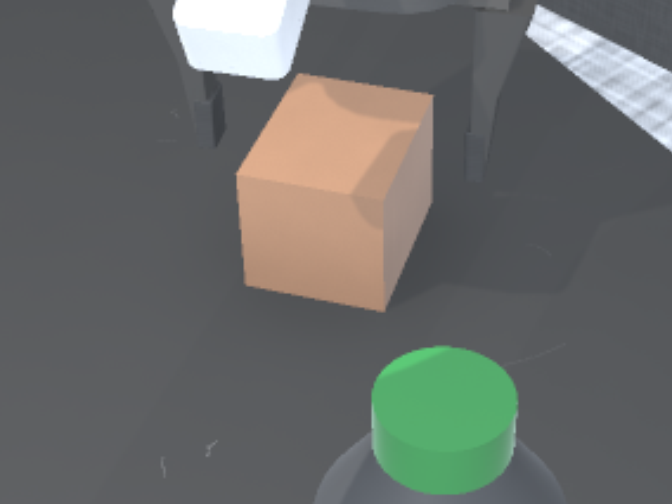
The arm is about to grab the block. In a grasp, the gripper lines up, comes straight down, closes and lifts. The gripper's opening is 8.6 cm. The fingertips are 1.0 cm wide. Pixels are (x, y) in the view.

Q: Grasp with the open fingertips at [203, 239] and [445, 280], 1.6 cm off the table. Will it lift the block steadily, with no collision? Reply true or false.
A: true
